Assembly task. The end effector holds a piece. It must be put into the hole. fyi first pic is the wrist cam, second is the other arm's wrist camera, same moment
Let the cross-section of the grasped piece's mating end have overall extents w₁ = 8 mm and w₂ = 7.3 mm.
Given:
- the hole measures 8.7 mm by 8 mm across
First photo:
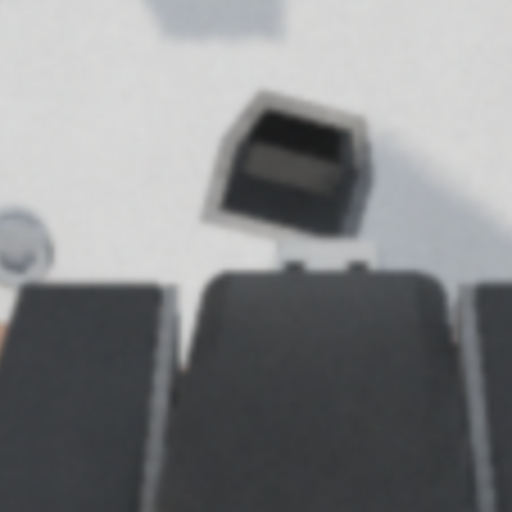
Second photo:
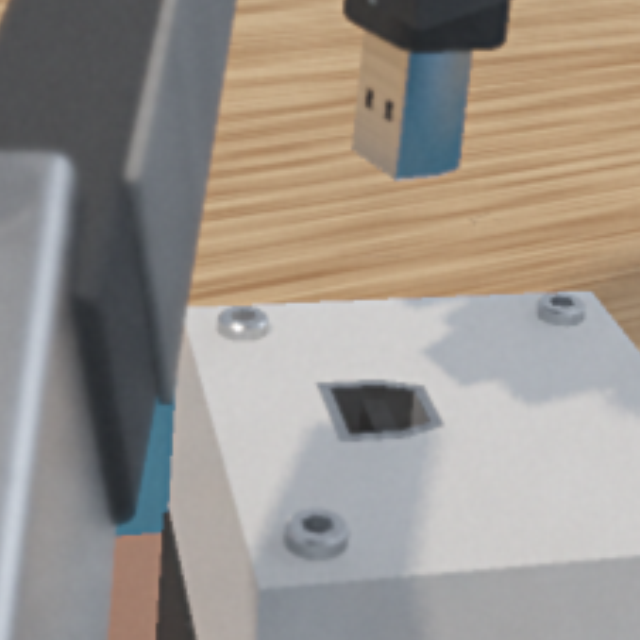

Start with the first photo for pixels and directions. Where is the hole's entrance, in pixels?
[294, 172]

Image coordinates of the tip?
[327, 298]

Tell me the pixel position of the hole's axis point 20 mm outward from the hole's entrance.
[291, 261]

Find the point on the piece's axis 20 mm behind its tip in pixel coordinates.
[321, 412]

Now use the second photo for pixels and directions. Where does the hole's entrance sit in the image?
[381, 408]

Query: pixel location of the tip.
[408, 163]

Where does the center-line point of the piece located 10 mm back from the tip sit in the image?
[420, 55]

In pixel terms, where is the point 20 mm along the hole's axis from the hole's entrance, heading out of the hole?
[398, 205]

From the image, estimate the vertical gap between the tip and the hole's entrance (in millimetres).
24.9

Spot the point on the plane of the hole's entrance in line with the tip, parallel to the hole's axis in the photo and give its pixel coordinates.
[386, 420]

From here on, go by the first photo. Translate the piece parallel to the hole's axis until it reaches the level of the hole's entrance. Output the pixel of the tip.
[325, 181]

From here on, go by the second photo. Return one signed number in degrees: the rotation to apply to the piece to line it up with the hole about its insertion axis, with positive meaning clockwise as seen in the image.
15

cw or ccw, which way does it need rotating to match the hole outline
cw

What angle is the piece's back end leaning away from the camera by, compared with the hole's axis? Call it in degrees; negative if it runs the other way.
2

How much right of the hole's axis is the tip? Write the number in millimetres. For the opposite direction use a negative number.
0.6

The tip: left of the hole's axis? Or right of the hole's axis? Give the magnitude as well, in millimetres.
0.6 mm right

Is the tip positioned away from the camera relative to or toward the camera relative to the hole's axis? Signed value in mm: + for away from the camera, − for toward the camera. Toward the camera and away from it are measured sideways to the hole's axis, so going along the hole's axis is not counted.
-2.2
